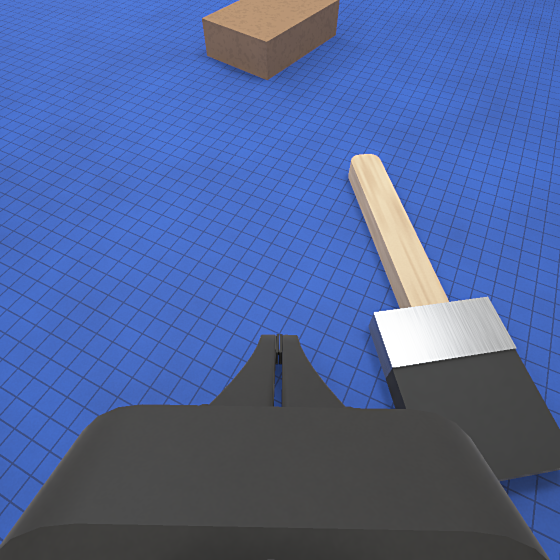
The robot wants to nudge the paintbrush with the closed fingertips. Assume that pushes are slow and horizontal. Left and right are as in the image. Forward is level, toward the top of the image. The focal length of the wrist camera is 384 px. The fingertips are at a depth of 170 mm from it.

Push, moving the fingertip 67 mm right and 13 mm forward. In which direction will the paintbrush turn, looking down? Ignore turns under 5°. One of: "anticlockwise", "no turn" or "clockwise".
no turn
